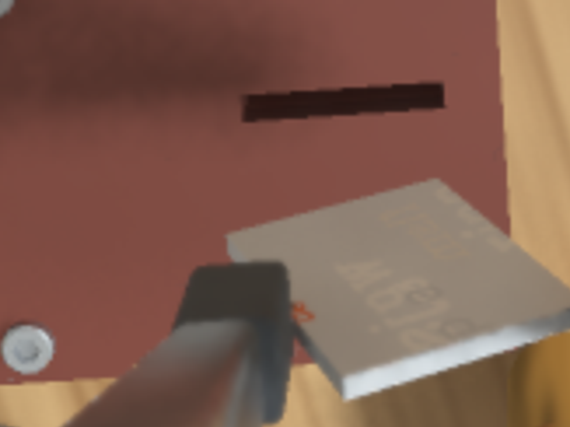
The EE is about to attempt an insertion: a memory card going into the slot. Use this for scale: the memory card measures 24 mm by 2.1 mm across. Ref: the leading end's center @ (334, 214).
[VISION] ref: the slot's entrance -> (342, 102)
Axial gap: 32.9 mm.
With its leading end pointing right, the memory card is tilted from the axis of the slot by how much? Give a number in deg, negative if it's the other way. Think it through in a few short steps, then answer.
Leading end at (334, 214)
30 mm back along its center line: (460, 341)
If it were straight, that would be at (326, 365)
The difference has a component of 134.0 px right
At about 11.33 px/mm, that's 134.0 / 11.33 = 11.8 mm
Its rear end leans asin(11.8 / 30) = 23° that way, so its leading end points left
So: -23

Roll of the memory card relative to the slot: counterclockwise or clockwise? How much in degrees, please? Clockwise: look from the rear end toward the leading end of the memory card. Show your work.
Across its leading end, its midline runs from (226, 243) to (437, 186)
Matched to the slot, that would run from (226, 242) to (437, 187)
So it's rolled about 1° counterclockwise
So: Counterclockwise, 1°

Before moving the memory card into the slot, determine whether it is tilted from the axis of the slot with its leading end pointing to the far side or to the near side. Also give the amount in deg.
Far side, 3°

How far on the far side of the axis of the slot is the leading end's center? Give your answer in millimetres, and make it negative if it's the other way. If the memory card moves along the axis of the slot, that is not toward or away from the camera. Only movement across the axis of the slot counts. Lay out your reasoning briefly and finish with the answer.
Leading end at (334, 214), slot at (342, 102)
Gap along the axis ≈ 32.9 mm
Pushed straight in, it lands at (340, 97)
Its miss has a component of 4.3 px to the near side
Scale that way ≈ 7.65 px/mm
Offset = 4.3 / 7.65 = 0.6 mm
So: -0.6
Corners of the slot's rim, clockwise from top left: (239, 95), (443, 81), (445, 108), (242, 122)
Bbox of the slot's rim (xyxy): [239, 81, 445, 122]
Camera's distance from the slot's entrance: 21.4 cm
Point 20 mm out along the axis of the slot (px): (339, 168)
